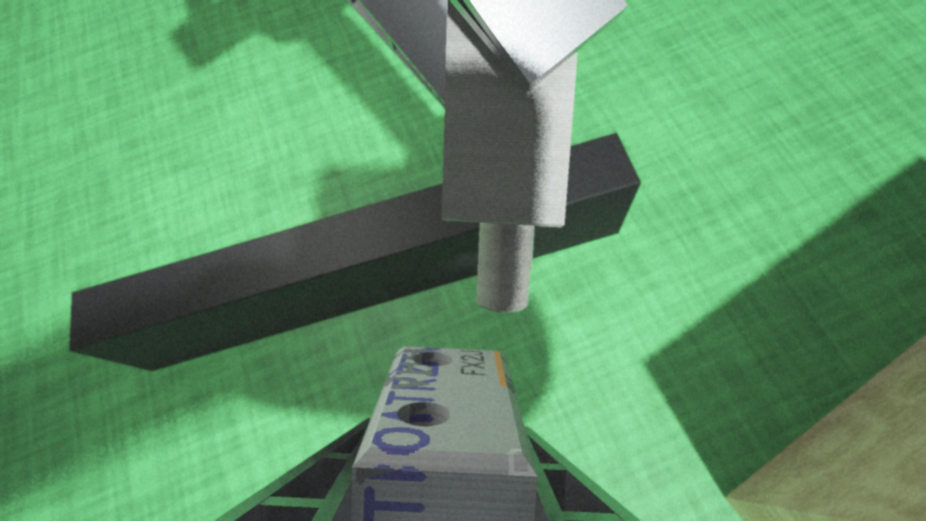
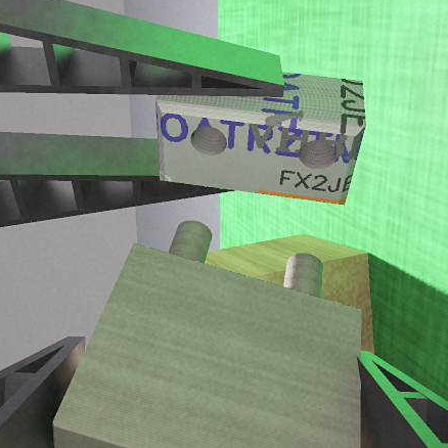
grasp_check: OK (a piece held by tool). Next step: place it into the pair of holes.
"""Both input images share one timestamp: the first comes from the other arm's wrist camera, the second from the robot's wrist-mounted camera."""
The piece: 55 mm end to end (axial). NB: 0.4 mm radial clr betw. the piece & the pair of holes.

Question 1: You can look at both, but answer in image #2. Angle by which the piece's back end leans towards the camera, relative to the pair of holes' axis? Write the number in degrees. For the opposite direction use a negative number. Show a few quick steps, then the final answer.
If it were straight, the piece would be seen about 49° from end-on
It's seen about 48° from end-on
Its back end leans 49 - 48 = 1° nearer to the camera, so its leading end points further from the camera
So: 1
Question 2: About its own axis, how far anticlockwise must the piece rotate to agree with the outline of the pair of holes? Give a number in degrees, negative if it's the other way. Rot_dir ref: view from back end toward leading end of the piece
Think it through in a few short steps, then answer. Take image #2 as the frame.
Across its leading end, its midline runs from (178, 226) to (321, 268)
Matched to the pair of holes, that would run from (177, 234) to (324, 261)
So it's rolled about 9° clockwise
So: 9
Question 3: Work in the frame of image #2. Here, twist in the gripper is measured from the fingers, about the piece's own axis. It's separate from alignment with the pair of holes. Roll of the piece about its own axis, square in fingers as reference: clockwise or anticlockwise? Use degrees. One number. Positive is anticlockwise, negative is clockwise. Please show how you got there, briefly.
Across its leading end, its midline runs from (178, 226) to (321, 268)
Square in the fingers, that would run from (177, 234) to (324, 260)
So it's rolled about 9° clockwise
So: -9
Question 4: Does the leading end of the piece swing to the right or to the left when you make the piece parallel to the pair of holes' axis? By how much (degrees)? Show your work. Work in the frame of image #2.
Leading end at (250, 247)
30 mm back along its center line: (225, 356)
If it were straight, that would be at (232, 359)
The difference has a component of 7.7 px to the left
At about 4.93 px/mm, that's 7.7 / 4.93 = 1.6 mm
Its back end leans asin(1.6 / 30) = 3° that way, so its leading end points to the right
So: 3° left
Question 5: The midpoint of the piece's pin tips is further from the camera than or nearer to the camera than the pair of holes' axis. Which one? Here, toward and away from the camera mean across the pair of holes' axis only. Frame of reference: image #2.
further
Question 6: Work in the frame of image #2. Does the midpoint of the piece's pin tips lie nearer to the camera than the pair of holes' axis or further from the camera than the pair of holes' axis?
further
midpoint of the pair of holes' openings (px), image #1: (428, 382)
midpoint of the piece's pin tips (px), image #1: (507, 286)
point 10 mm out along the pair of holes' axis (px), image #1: (431, 335)
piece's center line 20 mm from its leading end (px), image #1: (513, 184)
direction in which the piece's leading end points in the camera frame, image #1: [-0.04, 0.98, 0.20]
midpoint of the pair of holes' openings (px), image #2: (262, 148)
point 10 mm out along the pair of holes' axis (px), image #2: (258, 173)
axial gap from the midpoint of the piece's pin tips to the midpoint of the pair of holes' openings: 20.9 mm
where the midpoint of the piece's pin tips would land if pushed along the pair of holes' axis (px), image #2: (258, 189)
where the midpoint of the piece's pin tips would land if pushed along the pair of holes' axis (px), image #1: (500, 385)
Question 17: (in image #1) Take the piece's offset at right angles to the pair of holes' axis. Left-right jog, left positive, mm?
14.7 mm
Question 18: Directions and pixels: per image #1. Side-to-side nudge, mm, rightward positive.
-14.7 mm
